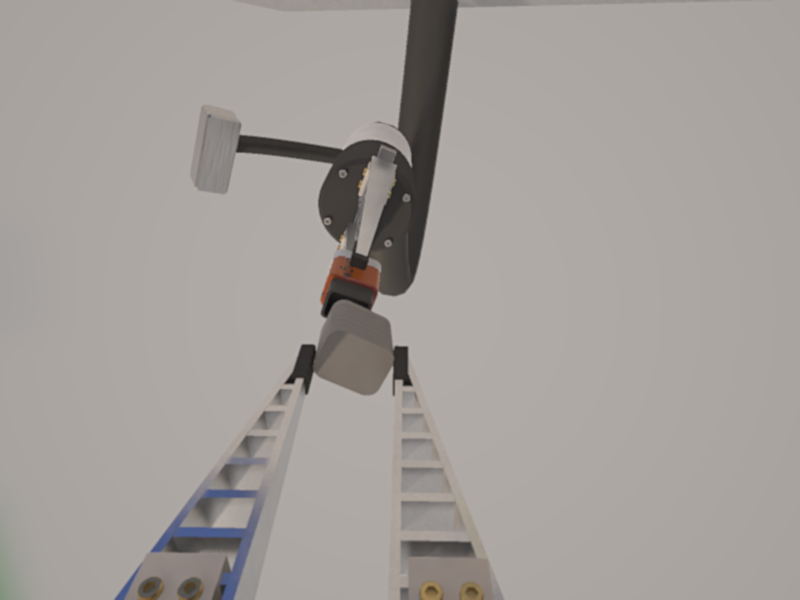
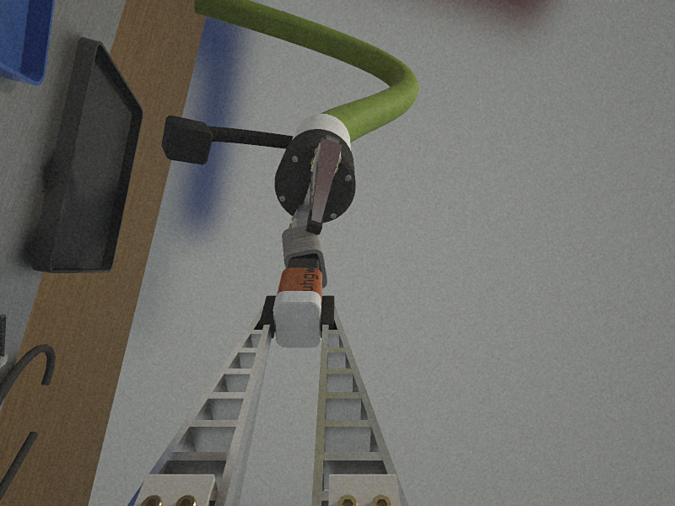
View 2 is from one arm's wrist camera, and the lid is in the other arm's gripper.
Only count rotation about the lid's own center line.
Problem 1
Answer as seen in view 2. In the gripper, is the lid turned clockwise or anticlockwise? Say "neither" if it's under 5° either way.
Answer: anticlockwise
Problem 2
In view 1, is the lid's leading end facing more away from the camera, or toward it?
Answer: away
